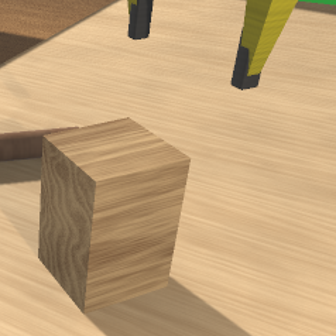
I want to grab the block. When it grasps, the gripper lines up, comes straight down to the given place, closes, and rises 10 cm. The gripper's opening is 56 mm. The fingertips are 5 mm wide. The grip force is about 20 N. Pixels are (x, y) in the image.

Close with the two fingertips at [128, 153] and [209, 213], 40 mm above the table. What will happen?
The fingers miss it, and close on air.
